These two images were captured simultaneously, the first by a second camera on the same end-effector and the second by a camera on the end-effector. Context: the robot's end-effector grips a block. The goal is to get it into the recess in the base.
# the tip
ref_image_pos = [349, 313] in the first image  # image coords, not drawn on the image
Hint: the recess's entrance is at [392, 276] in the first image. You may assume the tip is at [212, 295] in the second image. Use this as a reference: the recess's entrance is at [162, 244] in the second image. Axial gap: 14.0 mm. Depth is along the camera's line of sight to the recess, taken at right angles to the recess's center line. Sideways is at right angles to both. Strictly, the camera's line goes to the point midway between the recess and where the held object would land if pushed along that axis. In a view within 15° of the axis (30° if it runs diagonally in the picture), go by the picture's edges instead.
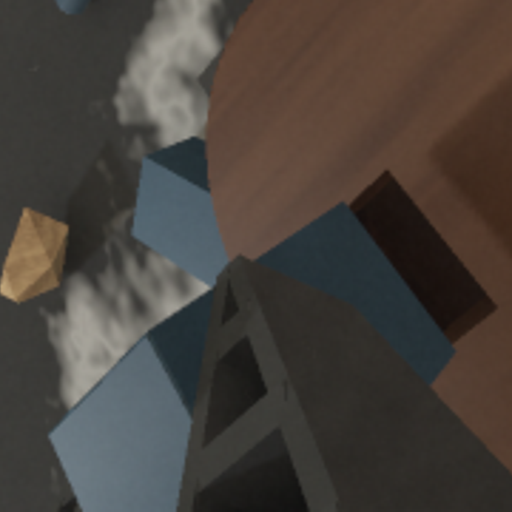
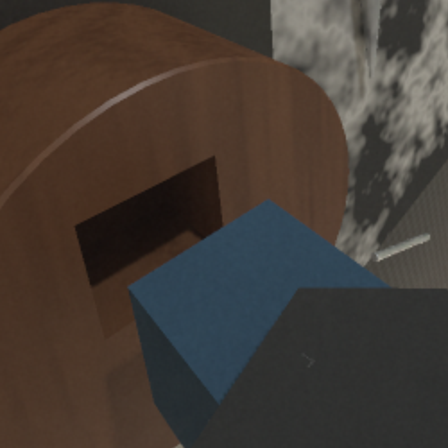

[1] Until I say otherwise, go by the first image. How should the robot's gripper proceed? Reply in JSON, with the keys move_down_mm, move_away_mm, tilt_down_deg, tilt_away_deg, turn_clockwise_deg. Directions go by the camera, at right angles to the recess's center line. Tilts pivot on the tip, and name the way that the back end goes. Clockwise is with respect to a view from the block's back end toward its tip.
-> {"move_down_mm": 0.2, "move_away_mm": 0.1, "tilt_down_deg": 0, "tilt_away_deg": 0, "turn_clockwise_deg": 0}
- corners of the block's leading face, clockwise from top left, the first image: [259, 282], [344, 199], [457, 350], [354, 430]
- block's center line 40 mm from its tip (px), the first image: [161, 486]
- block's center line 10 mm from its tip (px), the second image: [256, 341]
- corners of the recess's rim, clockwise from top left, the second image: [74, 225], [215, 155], [226, 257], [104, 340]
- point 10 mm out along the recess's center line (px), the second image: [196, 279]
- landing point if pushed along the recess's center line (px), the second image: [163, 244]
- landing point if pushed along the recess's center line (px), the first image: [392, 274]
